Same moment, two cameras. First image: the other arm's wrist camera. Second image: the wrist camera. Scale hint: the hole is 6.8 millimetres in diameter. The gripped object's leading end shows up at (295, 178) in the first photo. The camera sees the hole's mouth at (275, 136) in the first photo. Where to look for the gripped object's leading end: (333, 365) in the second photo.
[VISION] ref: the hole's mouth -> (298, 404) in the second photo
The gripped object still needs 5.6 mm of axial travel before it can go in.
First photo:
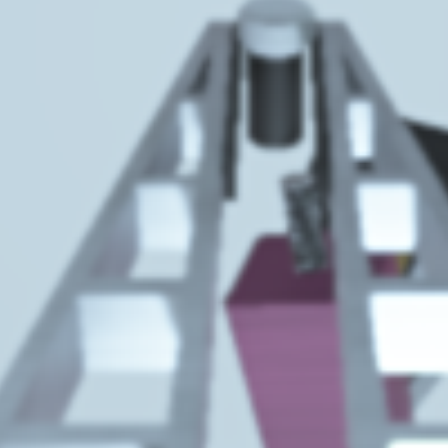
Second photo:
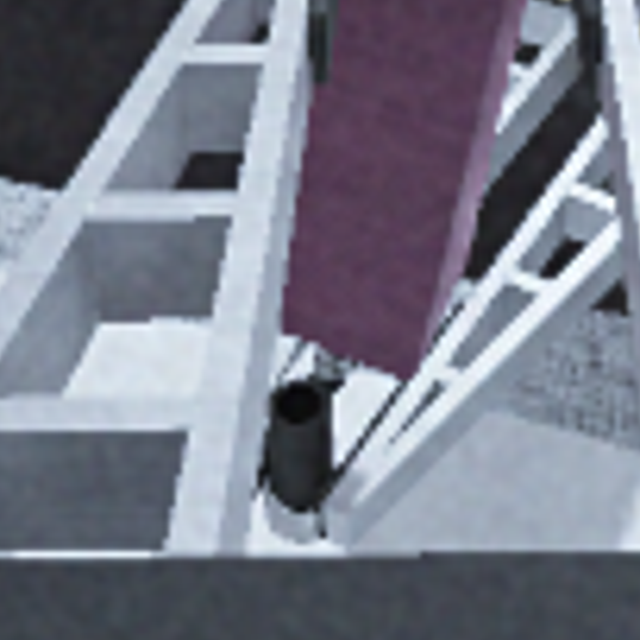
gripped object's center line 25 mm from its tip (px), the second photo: (366, 237)
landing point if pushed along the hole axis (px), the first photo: (295, 149)
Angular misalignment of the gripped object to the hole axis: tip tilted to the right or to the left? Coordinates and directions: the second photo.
left
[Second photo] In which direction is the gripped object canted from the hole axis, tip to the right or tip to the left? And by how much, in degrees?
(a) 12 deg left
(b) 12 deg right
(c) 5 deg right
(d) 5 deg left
a
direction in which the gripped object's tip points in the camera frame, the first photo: [-0.17, -0.94, -0.28]
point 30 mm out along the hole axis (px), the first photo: (274, 284)
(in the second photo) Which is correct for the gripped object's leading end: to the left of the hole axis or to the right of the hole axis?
right
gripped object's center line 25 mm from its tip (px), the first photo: (319, 309)
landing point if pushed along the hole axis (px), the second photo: (335, 392)
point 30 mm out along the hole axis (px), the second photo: (287, 250)
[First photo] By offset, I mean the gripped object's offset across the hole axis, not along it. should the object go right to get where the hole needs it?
no
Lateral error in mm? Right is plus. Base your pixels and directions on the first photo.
3.4 mm
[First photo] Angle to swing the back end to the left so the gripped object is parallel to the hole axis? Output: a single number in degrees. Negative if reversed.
10
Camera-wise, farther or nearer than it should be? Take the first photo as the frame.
Nearer
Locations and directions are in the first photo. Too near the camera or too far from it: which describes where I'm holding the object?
Too near the camera.
